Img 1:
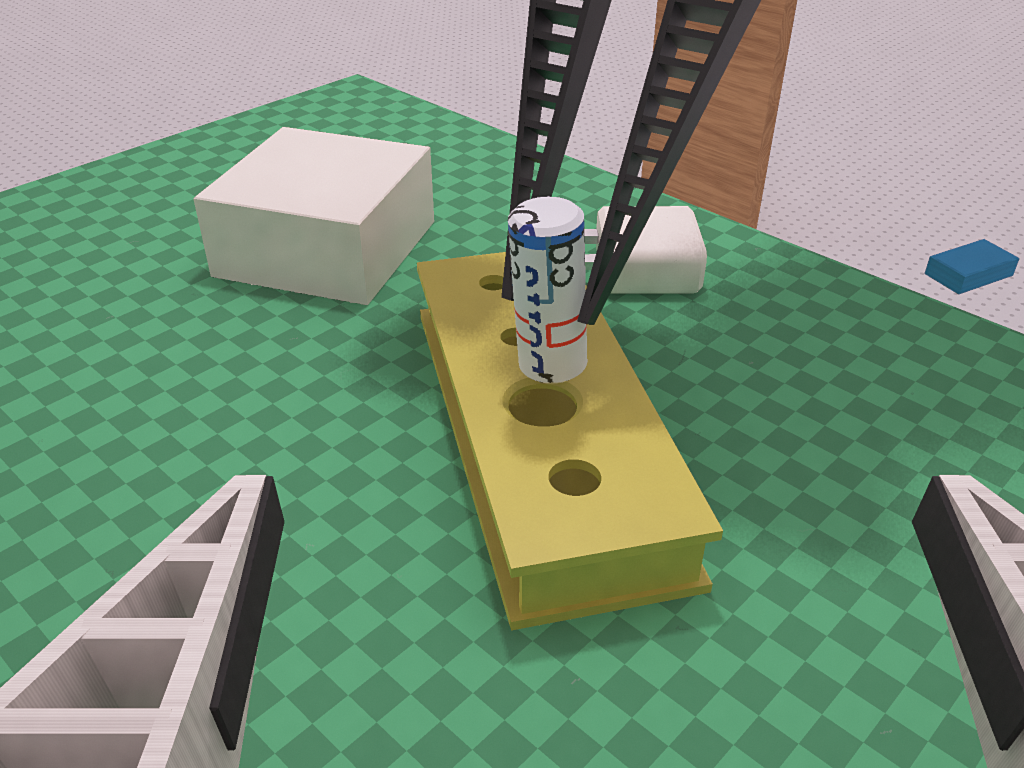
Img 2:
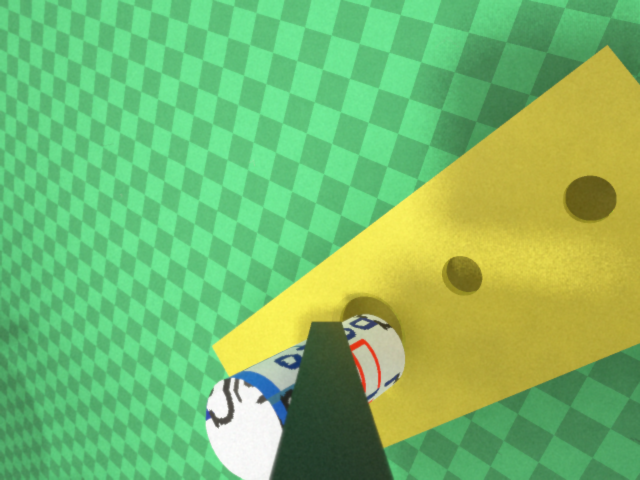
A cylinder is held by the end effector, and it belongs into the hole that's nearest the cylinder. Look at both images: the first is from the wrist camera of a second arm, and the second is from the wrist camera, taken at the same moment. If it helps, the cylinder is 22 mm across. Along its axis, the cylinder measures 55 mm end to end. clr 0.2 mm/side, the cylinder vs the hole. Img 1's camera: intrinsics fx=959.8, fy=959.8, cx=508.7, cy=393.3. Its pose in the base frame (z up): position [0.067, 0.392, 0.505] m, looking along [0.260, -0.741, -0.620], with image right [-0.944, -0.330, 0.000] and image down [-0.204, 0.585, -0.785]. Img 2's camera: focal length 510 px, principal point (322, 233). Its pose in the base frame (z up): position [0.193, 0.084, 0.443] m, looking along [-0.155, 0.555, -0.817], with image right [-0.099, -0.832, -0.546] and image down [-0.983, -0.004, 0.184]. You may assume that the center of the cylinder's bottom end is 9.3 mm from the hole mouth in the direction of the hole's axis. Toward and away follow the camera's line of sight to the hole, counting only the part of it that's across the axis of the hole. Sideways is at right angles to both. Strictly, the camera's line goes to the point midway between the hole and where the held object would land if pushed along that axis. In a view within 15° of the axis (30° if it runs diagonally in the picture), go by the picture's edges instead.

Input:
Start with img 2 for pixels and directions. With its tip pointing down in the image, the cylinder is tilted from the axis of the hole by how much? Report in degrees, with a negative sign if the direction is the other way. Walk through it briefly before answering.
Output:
Tip at (373, 349)
50 mm back along its center line: (255, 422)
If it were straight, that would be at (262, 437)
The difference has a component of 16.7 px up in the image
At about 4.89 px/mm, that's 16.7 / 4.89 = 3.4 mm
Its back end leans asin(3.4 / 50) = 4° that way, so its tip points down in the image
Answer: 4
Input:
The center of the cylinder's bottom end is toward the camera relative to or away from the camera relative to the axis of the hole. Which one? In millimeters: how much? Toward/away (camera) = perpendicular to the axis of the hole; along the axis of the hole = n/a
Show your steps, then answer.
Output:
Img 2: tip at (373, 349), hole at (366, 332)
Img 1: tip at (553, 365), hole at (542, 400)
Let g be the gap along the axis, d the offset away from img 2's camera, and s the offset downward in img 2
s ≈ 5.2 mm
In img 2 it looks 1.4 mm out along the axis: 0.58 g + 0.81 d - 0.02 s = 1.4
In img 1 it looks 11.3 mm out along the axis: 0.78 g - 0.58 d + 0.23 s = 11.3
Solving: g = 9.4 mm, d = -4.8 mm
Answer: toward, 4.8 mm
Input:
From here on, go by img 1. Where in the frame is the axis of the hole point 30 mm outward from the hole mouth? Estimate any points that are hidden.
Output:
(544, 323)
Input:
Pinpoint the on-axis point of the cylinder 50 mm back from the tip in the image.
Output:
(546, 228)
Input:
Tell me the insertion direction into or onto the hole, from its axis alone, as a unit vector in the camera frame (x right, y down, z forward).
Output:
[0.00, 0.78, 0.62]
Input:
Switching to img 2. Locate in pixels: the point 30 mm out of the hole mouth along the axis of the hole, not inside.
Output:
(313, 371)
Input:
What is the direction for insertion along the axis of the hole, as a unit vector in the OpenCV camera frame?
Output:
[0.55, -0.18, 0.82]
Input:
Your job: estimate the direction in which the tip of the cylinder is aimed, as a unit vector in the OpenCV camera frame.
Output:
[0.58, -0.12, 0.81]
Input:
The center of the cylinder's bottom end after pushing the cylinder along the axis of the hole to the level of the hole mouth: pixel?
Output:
(387, 338)
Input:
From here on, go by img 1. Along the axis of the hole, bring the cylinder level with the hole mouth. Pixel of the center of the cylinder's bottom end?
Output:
(552, 388)
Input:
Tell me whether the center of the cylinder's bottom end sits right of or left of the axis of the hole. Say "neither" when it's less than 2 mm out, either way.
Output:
right
